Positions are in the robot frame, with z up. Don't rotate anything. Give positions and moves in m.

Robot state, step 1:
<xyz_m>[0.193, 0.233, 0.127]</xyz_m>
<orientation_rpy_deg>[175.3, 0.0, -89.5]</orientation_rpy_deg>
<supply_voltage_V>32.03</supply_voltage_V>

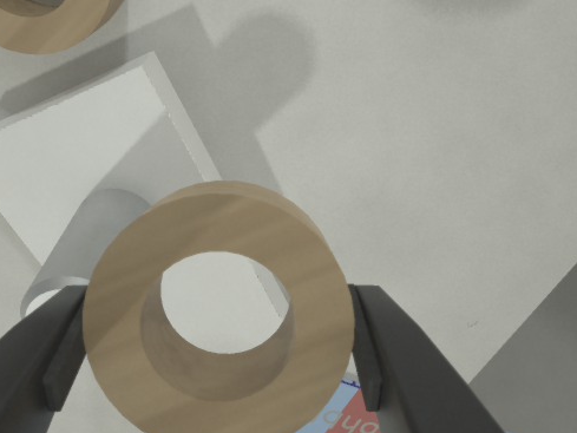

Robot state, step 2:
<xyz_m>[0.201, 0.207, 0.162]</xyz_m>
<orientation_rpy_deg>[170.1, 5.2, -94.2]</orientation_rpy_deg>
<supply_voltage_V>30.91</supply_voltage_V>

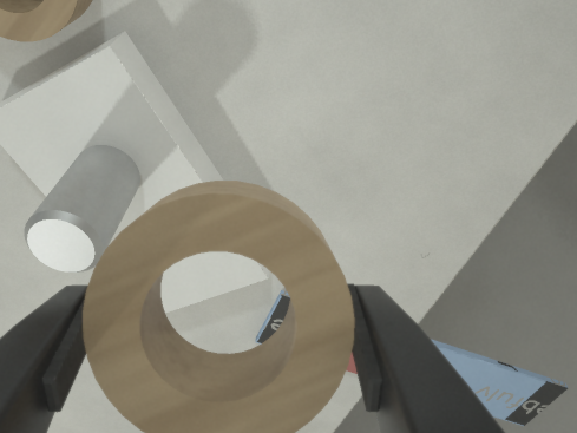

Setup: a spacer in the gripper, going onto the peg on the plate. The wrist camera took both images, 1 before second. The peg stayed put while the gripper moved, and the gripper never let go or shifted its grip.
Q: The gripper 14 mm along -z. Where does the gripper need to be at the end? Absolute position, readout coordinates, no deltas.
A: [0.201, 0.207, 0.148]

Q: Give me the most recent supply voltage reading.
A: 30.91 V

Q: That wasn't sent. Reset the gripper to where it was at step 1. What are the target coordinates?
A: [0.193, 0.233, 0.127]
